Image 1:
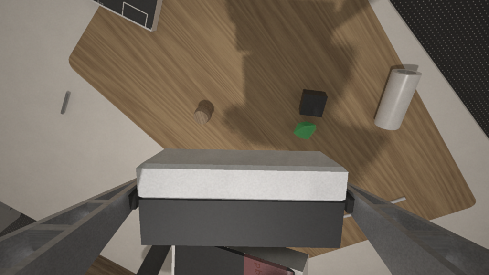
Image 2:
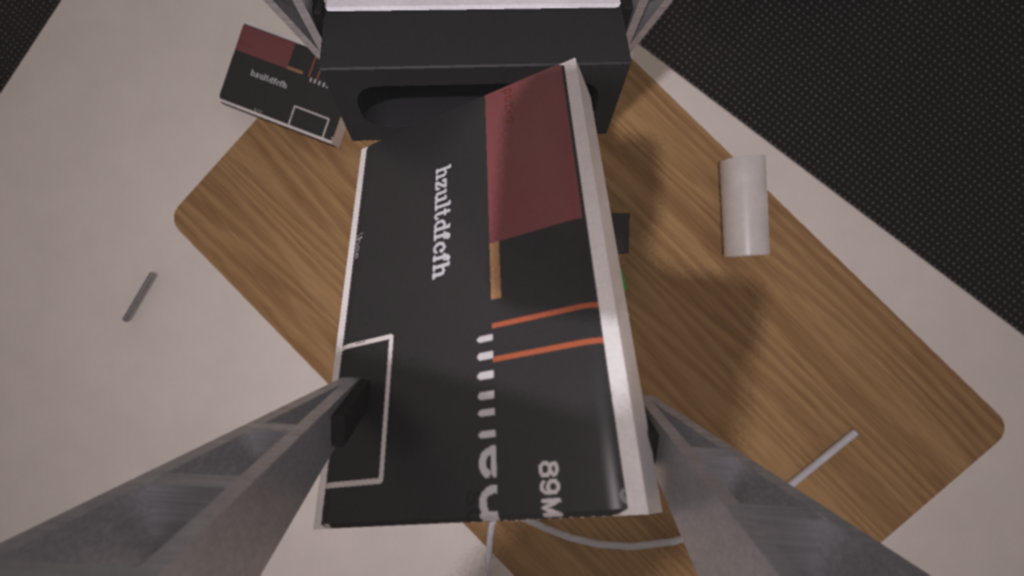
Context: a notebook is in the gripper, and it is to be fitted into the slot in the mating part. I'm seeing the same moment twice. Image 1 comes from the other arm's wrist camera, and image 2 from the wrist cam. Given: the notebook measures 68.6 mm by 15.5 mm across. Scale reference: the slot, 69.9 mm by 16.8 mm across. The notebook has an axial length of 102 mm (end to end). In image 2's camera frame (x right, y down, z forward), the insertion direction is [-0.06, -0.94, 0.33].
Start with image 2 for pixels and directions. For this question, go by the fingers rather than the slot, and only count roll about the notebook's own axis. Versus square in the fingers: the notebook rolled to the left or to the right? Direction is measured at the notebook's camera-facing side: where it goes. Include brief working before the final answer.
Across its leading end, its midline runs from (375, 163) to (581, 79)
Square in the fingers, that would run from (348, 125) to (584, 124)
So it's rolled about 28° to the left
Answer: left

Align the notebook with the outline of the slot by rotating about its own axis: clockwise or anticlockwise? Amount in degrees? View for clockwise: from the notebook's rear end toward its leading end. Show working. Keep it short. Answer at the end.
Across its leading end, its midline runs from (375, 163) to (581, 79)
Matched to the slot, that would run from (349, 126) to (585, 123)
So it's rolled about 27° anticlockwise
Answer: 27° clockwise

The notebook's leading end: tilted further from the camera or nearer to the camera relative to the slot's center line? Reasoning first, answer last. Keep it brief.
Leading end at (468, 125)
50 mm back along its center line: (469, 279)
If it were straight, that would be at (474, 288)
The difference has a component of 8.0 px nearer to the camera
At about 1.42 px/mm, that's 8.0 / 1.42 = 5.6 mm
Its rear end leans asin(5.6 / 50) = 6° that way, so its leading end points further from the camera
Answer: further

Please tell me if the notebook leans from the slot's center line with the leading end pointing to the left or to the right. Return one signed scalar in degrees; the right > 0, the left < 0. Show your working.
Leading end at (468, 125)
50 mm back along its center line: (469, 279)
If it were straight, that would be at (474, 288)
The difference has a component of 4.0 px to the left
At about 4.09 px/mm, that's 4.0 / 4.09 = 1.0 mm
Its rear end leans asin(1.0 / 50) = 1° that way, so its leading end points to the right
Answer: 1

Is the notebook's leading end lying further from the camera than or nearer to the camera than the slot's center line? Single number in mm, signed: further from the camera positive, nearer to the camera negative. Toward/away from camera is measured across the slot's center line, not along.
-0.3
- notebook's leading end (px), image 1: (233, 240)
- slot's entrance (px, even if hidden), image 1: (241, 226)
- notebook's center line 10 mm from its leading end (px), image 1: (233, 260)
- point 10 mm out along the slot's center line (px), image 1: (241, 245)
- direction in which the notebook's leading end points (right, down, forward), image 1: [0.04, -1.00, -0.06]
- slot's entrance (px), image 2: (479, 105)
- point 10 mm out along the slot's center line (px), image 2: (481, 133)
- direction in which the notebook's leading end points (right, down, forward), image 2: [-0.05, -0.90, 0.44]
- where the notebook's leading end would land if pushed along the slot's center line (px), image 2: (467, 105)
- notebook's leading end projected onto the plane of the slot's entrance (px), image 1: (234, 227)

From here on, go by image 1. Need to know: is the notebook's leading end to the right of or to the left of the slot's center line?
left

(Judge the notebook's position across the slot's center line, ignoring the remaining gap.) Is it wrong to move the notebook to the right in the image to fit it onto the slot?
No
